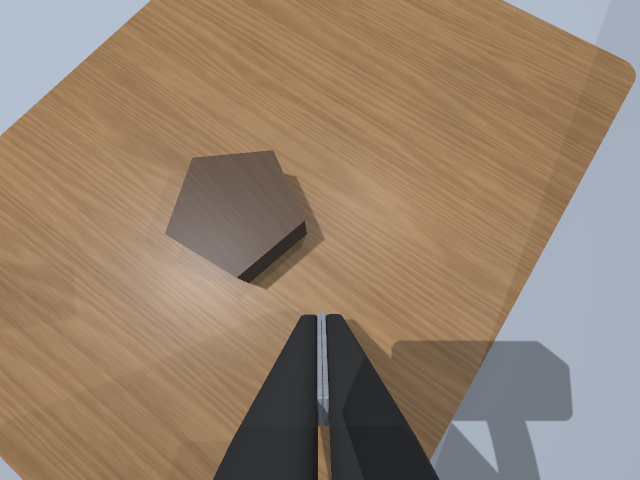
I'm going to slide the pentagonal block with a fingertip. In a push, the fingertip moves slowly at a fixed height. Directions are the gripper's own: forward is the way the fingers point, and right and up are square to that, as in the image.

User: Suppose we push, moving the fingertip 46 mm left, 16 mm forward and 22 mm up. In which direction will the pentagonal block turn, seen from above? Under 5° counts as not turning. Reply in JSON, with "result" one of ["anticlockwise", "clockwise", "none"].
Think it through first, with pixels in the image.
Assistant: The push goes from [321, 323] to [214, 259].
In the image, it goes mostly left.
The center of mass is at [240, 214].
The push's line passes below the center of mass.
Pushing left, below the center of mass, turns it clockwise.
Answer: {"result": "clockwise"}
